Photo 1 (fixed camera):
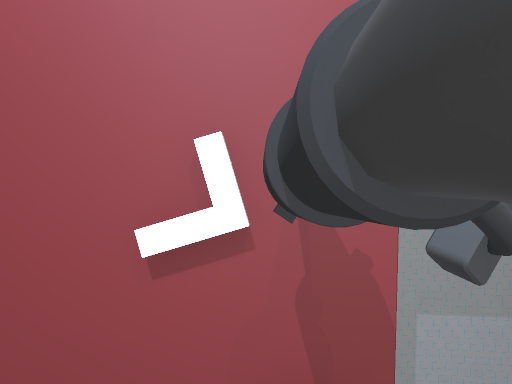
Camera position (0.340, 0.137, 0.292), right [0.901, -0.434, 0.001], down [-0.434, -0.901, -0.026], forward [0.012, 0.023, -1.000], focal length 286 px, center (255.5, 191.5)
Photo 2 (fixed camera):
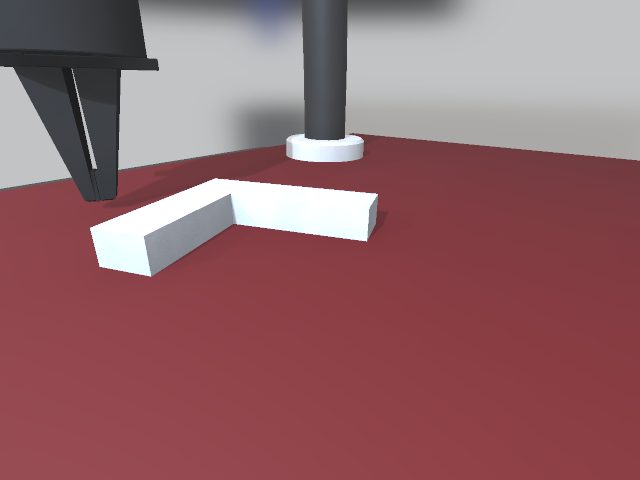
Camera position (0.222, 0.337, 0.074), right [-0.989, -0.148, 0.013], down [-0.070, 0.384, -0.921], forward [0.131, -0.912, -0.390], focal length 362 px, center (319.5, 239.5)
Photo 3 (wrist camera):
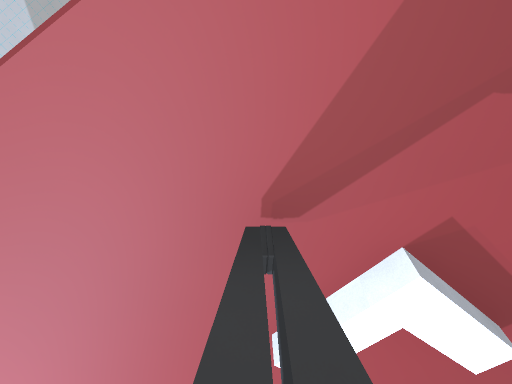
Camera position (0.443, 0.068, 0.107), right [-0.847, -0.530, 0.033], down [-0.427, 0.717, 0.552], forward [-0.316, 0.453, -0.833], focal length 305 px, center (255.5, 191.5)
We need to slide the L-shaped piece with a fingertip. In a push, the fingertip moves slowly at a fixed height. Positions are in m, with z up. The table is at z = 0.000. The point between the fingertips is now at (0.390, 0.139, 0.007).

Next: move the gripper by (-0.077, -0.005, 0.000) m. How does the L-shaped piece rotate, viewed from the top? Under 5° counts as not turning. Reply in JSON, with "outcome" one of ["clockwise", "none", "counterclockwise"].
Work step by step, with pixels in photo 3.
The push goes from (264, 233) to (397, 284).
In photo 3, it goes mostly right.
The center of mass is at (399, 323). Projected to the push's height, it's at (397, 319).
The push's line passes above the center of mass.
Pushing right, above the center of mass, turns it clockwise.
Answer: {"outcome": "clockwise"}

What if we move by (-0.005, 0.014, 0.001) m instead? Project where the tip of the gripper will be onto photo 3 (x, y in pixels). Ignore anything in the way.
(257, 259)

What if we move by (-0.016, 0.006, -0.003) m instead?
(285, 251)
